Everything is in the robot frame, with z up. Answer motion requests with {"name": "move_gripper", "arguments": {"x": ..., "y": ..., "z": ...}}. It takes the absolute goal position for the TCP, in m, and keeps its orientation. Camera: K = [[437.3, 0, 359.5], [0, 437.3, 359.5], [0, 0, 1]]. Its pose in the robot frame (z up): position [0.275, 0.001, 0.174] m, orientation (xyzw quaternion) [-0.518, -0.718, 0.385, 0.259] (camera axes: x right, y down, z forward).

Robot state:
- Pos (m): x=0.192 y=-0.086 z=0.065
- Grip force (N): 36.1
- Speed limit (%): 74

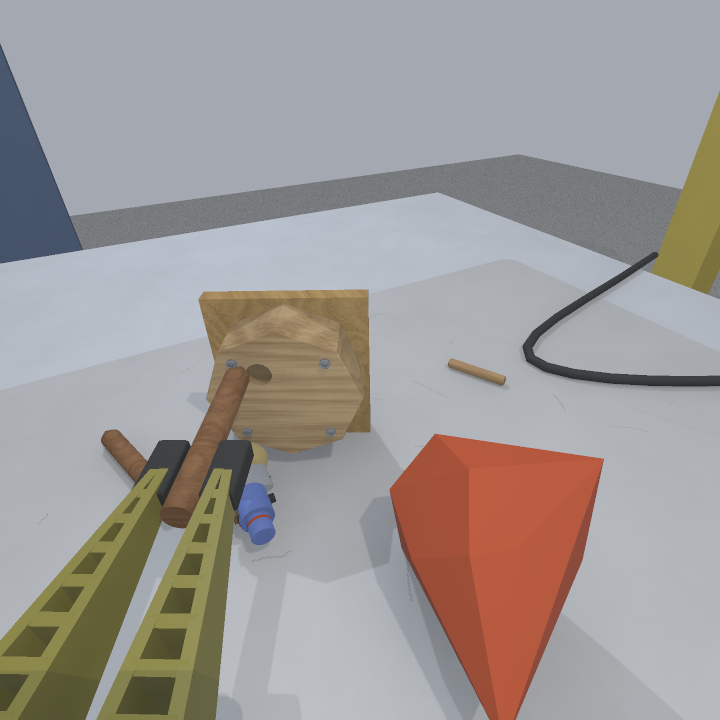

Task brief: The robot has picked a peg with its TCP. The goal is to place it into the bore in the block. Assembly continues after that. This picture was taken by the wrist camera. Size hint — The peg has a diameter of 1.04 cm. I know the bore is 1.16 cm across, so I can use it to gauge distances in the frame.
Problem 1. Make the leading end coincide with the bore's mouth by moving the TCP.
{"name": "move_gripper", "arguments": {"x": 0.188, "y": -0.081, "z": 0.060}}
